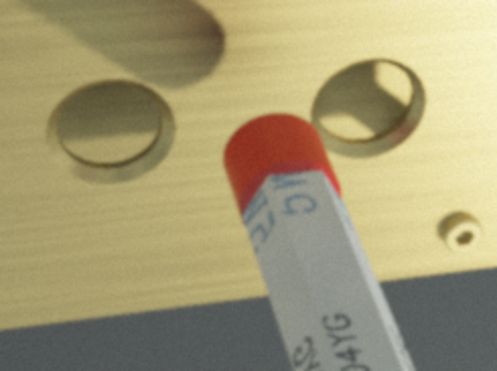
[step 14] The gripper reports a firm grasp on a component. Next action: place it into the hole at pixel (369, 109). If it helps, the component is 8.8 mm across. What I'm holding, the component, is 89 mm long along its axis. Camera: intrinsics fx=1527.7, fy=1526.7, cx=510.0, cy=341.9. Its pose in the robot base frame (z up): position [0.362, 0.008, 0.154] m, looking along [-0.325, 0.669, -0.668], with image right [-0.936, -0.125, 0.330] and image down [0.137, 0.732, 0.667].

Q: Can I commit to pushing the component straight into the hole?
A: No. Shift the component 0.96 cm to the right and 0.66 cm away from the viewer. Then slide it straight in.

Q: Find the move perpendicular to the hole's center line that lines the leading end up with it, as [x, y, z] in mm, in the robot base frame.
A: [-11.3, 2.6, 0.0]

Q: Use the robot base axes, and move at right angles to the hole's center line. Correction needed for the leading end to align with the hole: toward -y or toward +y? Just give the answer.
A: +y

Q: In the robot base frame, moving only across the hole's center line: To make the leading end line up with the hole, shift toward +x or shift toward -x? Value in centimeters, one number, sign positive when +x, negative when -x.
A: -1.13

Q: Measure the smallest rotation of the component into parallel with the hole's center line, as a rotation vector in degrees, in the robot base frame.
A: [0, 0, 0]

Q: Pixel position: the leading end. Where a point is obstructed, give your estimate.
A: x=270, y=147

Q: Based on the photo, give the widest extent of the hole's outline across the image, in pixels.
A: 99 px

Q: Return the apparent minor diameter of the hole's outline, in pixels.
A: 78 px

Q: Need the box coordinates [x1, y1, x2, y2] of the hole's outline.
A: [321, 67, 416, 150]

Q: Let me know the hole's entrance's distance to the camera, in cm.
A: 14.6 cm

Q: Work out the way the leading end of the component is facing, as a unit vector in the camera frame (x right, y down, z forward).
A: [-0.33, -0.67, 0.67]

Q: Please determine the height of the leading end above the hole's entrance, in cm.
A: 0.80 cm

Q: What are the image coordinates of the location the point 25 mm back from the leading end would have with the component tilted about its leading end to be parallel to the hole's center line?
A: x=343, y=338

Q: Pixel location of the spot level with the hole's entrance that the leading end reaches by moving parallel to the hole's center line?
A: x=250, y=96

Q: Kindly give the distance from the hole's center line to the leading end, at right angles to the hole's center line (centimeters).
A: 1.16 cm
